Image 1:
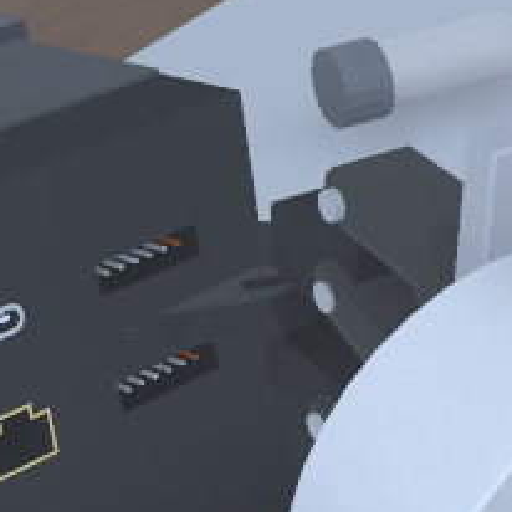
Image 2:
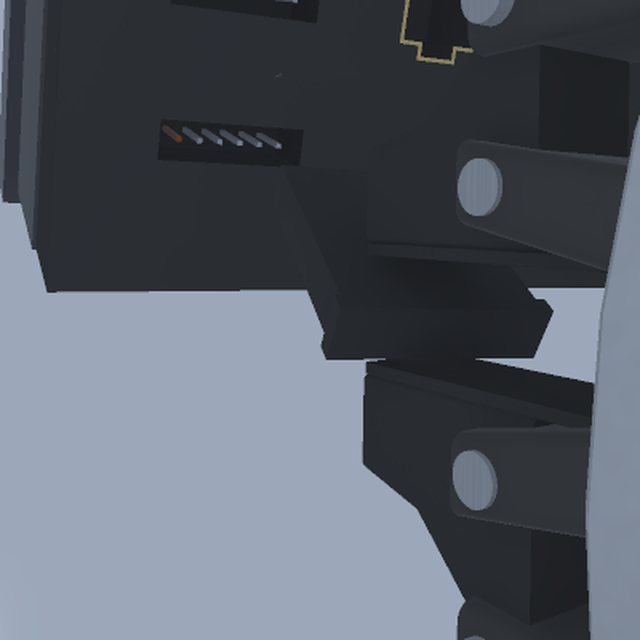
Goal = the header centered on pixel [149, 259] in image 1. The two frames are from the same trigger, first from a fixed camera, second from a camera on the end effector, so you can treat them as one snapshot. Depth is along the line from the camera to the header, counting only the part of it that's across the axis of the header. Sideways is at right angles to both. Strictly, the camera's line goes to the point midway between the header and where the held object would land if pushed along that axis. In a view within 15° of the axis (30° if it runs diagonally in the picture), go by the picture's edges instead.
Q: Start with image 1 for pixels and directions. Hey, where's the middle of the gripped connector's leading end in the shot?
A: (210, 307)

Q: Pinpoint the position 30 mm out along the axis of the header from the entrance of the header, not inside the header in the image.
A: (269, 296)

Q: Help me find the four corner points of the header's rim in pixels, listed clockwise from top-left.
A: (95, 265), (195, 223), (200, 254), (101, 297)

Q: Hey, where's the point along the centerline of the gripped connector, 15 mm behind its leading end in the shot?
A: (272, 298)

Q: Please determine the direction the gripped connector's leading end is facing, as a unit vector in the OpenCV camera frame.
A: [-0.74, 0.08, 0.67]

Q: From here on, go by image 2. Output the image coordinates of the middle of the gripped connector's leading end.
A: (359, 190)

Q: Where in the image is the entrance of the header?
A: (232, 144)

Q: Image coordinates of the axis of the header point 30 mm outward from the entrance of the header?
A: (306, 192)

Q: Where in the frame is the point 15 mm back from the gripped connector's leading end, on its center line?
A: (399, 258)

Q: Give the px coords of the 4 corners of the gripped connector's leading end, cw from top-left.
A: (280, 163), (442, 176), (430, 213), (272, 204)

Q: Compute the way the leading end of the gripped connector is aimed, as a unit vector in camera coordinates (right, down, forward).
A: [-0.28, -0.53, 0.80]

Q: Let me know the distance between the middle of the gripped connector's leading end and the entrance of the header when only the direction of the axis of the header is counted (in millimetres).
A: 26

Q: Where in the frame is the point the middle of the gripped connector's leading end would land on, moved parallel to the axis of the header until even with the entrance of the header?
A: (288, 150)

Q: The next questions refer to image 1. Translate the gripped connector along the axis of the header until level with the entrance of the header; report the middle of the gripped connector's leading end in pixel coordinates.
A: (108, 275)

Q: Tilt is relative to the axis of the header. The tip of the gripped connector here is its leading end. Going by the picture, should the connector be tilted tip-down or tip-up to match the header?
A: tip-up

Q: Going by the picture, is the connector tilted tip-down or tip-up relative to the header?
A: tip-down

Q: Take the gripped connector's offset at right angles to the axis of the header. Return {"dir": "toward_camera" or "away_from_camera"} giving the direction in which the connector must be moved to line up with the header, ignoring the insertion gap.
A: {"dir": "away_from_camera"}

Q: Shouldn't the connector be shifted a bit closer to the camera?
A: No

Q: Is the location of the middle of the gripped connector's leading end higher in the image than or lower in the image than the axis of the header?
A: lower

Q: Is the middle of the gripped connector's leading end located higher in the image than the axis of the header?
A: no

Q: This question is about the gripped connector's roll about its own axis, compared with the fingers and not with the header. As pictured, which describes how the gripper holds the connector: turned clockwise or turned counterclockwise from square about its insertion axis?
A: It's held turned clockwise from square.

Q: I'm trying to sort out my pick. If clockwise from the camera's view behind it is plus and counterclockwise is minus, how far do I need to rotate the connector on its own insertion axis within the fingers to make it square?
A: -2°

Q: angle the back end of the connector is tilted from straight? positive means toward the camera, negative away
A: +6°

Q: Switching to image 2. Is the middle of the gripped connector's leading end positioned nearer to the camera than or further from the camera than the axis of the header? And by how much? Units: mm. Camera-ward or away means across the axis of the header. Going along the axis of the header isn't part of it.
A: 8 mm further

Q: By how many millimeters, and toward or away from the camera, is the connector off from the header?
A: 8 mm away from the camera.
